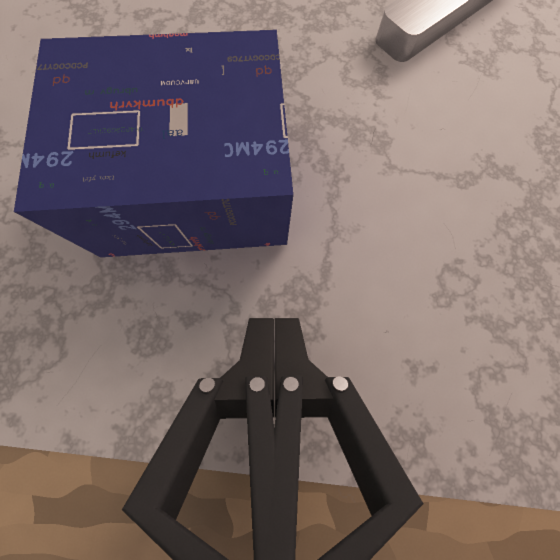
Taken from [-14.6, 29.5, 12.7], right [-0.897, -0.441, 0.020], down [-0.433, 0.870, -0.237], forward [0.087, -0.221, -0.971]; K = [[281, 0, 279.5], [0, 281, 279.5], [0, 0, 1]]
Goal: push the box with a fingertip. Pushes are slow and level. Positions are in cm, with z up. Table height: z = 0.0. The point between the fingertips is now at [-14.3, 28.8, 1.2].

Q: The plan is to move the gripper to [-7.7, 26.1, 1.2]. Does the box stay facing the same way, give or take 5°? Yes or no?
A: No

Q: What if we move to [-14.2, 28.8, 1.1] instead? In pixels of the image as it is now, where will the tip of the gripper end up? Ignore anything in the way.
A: [272, 327]
